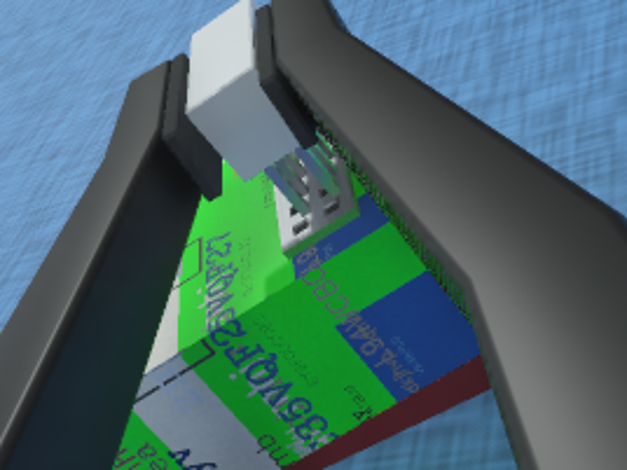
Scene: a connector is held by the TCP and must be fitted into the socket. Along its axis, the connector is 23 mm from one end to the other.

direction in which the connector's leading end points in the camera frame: [0.60, 0.73, 0.32]
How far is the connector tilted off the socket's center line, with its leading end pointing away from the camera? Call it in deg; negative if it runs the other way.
-1
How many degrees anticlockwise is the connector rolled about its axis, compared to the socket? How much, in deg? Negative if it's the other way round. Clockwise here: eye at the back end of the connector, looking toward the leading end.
-2
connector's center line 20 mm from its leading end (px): (233, 67)
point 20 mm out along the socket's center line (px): (229, 81)
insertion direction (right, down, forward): [0.58, 0.74, 0.33]
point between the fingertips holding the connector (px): (239, 59)
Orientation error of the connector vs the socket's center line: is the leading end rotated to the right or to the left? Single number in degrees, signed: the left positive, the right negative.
-1
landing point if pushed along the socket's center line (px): (320, 171)
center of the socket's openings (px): (308, 181)
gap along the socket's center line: 1.1 mm
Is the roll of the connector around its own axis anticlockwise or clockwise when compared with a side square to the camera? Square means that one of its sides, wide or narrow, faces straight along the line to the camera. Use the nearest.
clockwise
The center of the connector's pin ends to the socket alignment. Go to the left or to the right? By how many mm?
left, 2.2 mm
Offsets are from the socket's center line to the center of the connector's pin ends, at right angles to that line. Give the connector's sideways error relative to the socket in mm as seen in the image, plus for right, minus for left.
+2.2 mm
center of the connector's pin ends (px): (316, 166)
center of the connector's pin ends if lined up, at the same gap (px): (304, 175)
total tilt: 1 degree
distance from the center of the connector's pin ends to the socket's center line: 2.2 mm
